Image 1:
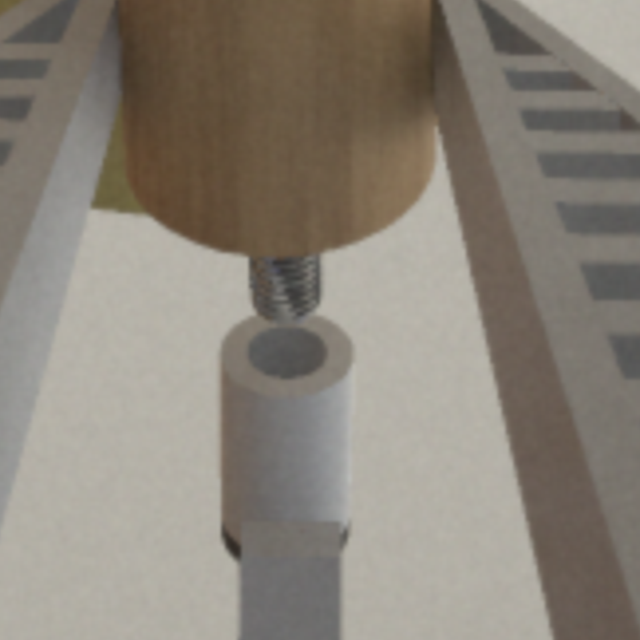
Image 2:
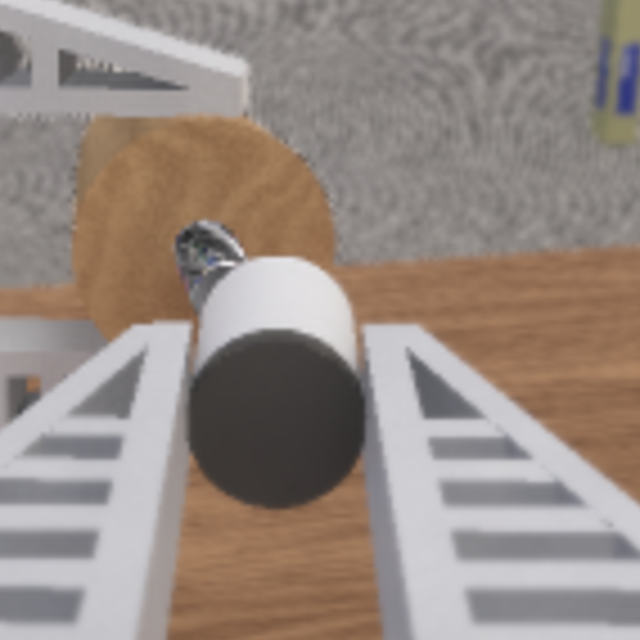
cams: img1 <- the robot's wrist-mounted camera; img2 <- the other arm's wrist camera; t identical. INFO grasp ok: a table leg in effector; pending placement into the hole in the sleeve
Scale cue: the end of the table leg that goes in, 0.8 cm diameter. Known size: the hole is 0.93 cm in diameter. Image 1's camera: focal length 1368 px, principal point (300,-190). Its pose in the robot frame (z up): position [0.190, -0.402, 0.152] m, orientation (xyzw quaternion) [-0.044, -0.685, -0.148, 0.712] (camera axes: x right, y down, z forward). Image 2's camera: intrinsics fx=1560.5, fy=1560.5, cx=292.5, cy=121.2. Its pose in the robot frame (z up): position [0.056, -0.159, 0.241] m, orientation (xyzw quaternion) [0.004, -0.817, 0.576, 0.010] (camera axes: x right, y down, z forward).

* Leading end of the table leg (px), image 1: (286,298)
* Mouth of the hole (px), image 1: (287,351)
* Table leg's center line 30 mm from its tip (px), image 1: (277,71)
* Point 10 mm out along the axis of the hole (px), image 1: (288,275)
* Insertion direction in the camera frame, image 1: [-0.01, 0.96, 0.27]
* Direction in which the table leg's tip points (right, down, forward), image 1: [0.02, 0.91, 0.42]
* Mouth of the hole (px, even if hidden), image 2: (276,329)
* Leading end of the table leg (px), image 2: (227,297)
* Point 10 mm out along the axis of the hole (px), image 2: (277,298)
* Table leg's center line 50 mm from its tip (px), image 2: (181,198)
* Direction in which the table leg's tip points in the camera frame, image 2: [0.17, 0.16, -0.97]
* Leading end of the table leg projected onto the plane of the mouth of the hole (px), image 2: (224,330)
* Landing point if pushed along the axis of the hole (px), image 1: (285,382)
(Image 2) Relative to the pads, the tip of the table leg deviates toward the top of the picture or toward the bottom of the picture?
Up
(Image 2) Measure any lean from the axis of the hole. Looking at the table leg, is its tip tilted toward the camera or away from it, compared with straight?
toward
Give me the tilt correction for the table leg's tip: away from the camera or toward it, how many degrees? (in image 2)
Away from the camera, 3°
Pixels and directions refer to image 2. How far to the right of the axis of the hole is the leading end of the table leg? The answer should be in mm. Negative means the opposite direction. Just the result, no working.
-5.3
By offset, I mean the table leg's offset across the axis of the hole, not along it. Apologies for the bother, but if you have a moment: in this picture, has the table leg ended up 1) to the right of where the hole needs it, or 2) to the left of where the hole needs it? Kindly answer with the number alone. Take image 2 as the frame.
2
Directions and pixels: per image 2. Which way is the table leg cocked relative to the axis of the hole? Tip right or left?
Right
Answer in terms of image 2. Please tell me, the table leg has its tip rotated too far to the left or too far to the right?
Too far to the right.
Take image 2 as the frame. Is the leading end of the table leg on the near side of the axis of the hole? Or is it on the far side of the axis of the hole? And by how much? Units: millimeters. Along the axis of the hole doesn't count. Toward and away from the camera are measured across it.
Far side, 0.4 mm
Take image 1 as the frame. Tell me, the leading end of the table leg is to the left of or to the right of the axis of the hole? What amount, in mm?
Left, 0.1 mm
